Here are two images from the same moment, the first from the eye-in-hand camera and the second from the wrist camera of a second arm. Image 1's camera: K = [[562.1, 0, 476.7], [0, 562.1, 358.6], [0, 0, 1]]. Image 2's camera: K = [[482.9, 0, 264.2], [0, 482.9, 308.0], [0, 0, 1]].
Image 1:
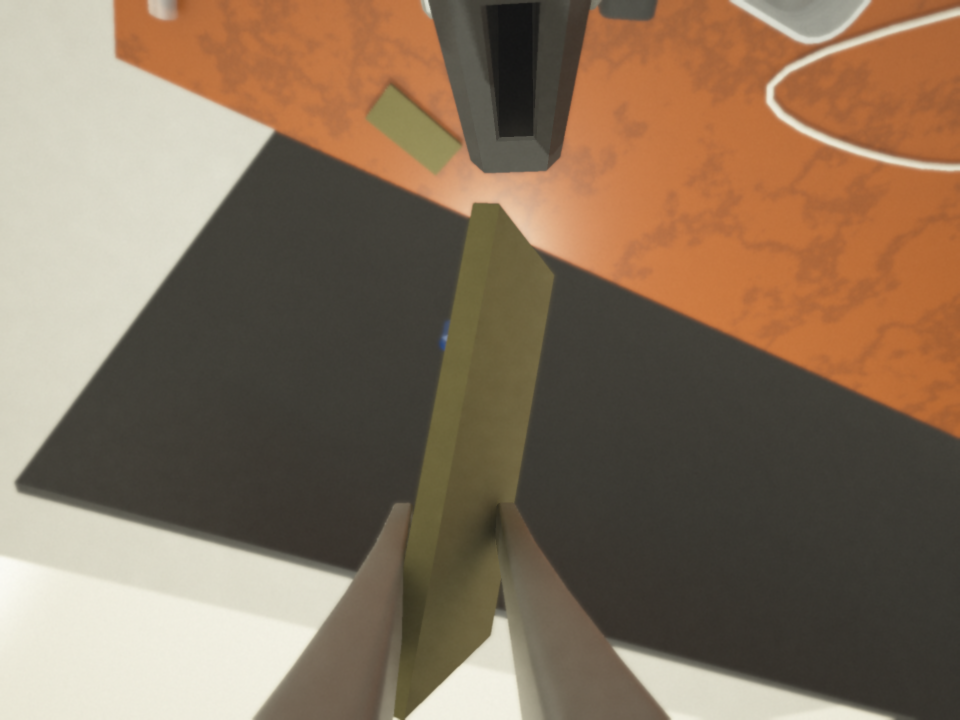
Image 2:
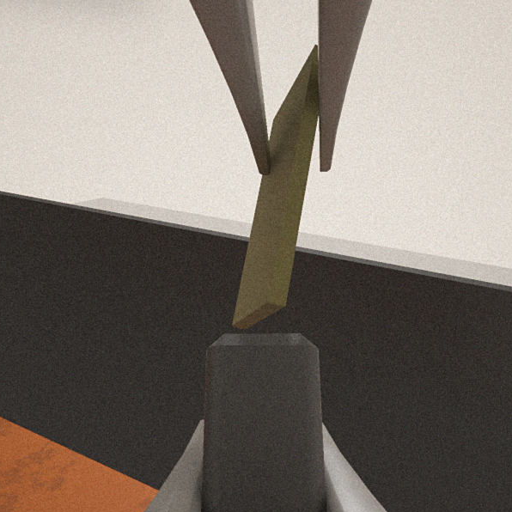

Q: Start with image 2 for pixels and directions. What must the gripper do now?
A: Tilt the held slat's back end 10.6° left and 6.2° away from the camera, pivoting on its tip. Turn it 16.4° clockwise, as seen from its back end. Move the held slat 0.6 mm right and 15.3 mm toward the camera. Then slide it straight in.
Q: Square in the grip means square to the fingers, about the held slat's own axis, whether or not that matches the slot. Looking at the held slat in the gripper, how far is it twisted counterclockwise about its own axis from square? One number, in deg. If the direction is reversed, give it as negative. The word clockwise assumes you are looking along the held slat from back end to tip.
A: 23.7
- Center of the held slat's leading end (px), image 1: (520, 243)
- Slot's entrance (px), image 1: (515, 88)
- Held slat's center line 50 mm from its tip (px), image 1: (454, 607)
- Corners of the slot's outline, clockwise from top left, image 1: (485, 8), (540, 5), (533, 139), (499, 140)
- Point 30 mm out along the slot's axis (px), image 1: (517, 355)
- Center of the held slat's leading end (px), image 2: (255, 318)
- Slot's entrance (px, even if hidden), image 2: (258, 367)
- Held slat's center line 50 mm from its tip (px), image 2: (293, 115)
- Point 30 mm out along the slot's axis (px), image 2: (257, 215)
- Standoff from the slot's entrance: 14.4 mm
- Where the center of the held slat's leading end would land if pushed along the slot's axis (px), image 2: (255, 385)
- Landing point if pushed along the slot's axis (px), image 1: (519, 140)
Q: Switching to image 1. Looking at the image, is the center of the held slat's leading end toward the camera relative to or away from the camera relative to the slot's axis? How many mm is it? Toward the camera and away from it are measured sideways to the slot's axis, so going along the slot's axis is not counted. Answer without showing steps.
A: Away, 15.3 mm
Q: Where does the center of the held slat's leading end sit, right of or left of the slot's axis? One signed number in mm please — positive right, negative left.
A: 0.5
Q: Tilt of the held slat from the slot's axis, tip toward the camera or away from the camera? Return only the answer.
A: Away
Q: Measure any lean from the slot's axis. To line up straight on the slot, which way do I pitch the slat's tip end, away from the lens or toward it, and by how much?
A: Toward the lens, 6.3°
